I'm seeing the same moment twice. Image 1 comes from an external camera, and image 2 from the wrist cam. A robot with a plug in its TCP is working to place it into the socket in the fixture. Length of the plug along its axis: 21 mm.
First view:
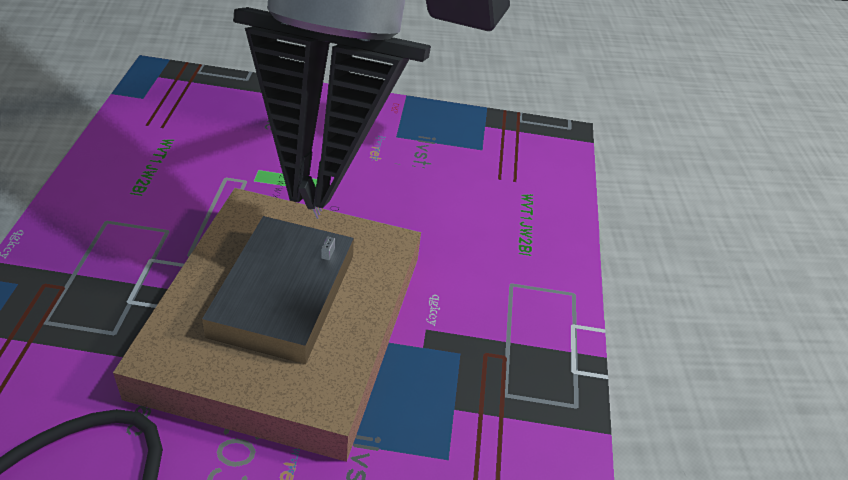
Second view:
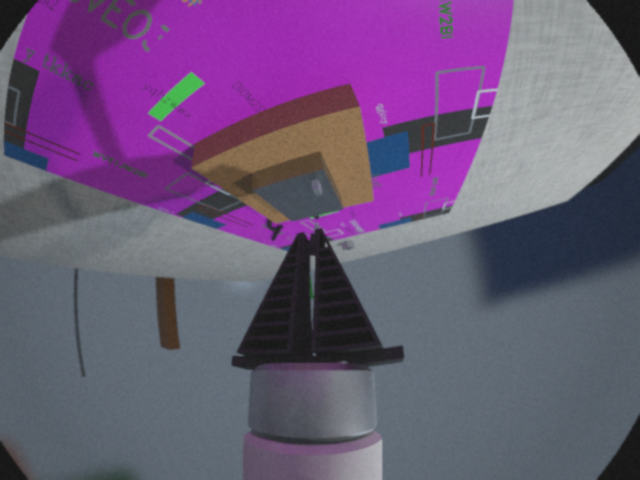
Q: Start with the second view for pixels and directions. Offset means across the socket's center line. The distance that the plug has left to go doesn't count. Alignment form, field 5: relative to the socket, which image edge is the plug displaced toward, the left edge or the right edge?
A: Left edge
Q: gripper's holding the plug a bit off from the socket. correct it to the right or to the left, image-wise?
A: to the right
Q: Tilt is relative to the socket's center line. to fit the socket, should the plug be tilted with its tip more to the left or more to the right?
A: left
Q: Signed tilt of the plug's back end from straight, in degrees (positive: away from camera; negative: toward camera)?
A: +8°
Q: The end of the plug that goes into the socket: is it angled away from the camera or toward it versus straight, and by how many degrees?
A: Toward the camera, 8°
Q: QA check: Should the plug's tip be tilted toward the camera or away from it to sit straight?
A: The tip should be tilted 8° away from the camera.
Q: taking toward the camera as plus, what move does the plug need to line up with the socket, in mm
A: +3.1 mm
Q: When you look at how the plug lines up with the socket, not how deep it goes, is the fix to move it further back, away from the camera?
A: No
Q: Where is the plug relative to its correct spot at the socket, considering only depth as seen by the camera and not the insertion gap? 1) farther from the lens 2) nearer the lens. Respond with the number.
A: 1
